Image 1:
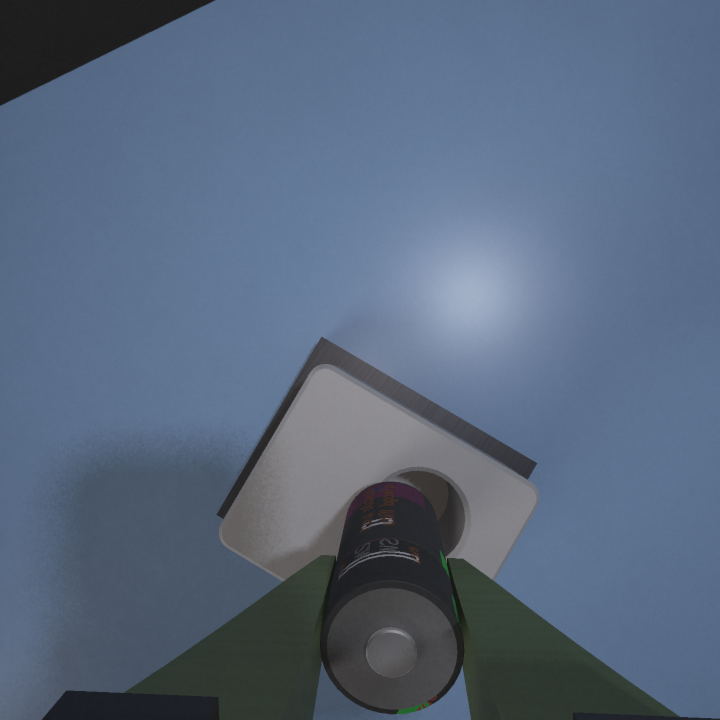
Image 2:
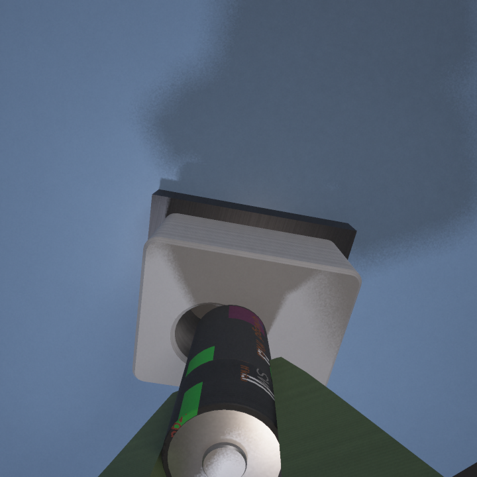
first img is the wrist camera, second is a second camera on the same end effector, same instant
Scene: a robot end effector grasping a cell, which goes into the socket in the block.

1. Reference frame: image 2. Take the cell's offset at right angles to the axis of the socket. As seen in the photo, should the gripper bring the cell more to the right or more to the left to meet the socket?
It should bring it more to the left.

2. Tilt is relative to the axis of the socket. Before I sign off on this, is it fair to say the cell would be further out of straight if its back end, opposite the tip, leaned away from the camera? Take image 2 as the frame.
No

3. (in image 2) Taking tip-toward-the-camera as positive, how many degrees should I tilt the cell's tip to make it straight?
8.1 degrees

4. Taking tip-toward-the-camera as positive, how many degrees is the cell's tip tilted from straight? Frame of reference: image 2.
-8.1 degrees

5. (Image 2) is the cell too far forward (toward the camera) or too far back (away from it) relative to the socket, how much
too far forward, 3.8 mm

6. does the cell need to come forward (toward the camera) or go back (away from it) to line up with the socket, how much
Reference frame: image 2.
back, 3.8 mm

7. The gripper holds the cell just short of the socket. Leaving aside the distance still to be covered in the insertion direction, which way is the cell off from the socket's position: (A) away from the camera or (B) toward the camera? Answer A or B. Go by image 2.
B
